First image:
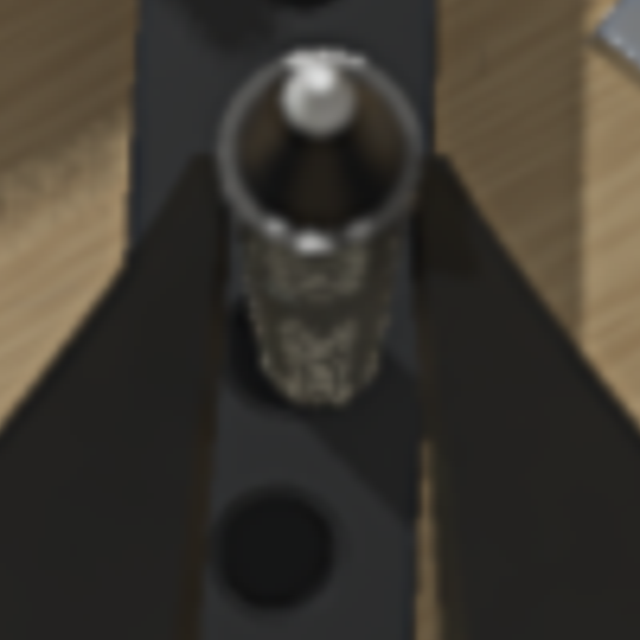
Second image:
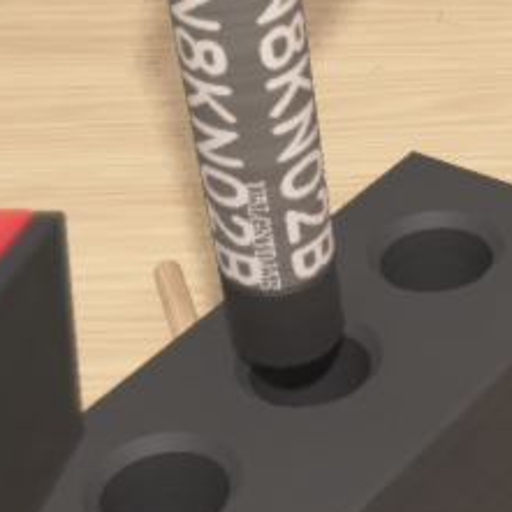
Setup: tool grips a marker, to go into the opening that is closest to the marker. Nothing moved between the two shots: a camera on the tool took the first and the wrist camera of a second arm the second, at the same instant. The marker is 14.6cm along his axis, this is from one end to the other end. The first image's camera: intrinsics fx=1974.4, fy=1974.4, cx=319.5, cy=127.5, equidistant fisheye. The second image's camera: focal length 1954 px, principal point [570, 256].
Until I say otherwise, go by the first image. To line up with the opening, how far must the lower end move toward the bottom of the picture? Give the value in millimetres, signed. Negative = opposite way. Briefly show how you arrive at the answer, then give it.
Lower end at [319, 360], opening at [288, 349]
Gap along the axis ≈ 1.8 mm
Pushed straight in, it lands at [319, 361]
Its miss has a component of 11.8 px toward the bottom of the picture
Scale that way ≈ 7.2 px/mm
Offset = 11.8 / 7.2 = 1.6 mm
=> -1.6
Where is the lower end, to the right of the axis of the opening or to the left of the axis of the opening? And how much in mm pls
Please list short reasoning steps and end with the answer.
Lower end at [319, 360], opening at [288, 349]
Gap along the axis ≈ 1.8 mm
Pushed straight in, it lands at [319, 361]
Its miss has a component of 31.0 px to the right
Scale that way ≈ 7.21 px/mm
Offset = 31.0 / 7.21 = 4.3 mm
=> Right, 4.3 mm
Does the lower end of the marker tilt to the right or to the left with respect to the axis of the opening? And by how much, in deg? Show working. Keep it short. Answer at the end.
Lower end at [319, 360]
50 mm back along its center line: [319, 304]
If it were straight, that would be at [351, 337]
The difference has a component of 31.4 px to the left
At about 8.86 px/mm, that's 31.4 / 8.86 = 3.5 mm
Its top leans asin(3.5 / 50) = 4° that way, so its lower end points to the right
=> Right, 4°
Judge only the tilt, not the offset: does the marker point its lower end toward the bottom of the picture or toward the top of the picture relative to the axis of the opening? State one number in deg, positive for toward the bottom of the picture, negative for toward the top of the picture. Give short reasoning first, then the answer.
Lower end at [319, 360]
50 mm back along its center line: [319, 304]
If it were straight, that would be at [351, 337]
The difference has a component of 32.6 px toward the top of the picture
At about 8.85 px/mm, that's 32.6 / 8.85 = 3.7 mm
Its top leans asin(3.7 / 50) = 4° that way, so its lower end points toward the bottom of the picture
=> 4
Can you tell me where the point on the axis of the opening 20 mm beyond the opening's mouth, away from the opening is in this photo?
[296, 340]
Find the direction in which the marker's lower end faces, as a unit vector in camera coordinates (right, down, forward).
[0.00, 0.24, 0.97]
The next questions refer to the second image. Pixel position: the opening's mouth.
[308, 358]
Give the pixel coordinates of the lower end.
[288, 332]
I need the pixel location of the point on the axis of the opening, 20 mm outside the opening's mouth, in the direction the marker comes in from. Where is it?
[289, 236]
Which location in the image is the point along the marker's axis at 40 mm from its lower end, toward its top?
[250, 92]
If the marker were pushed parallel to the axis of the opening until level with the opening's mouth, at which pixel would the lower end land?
[290, 342]
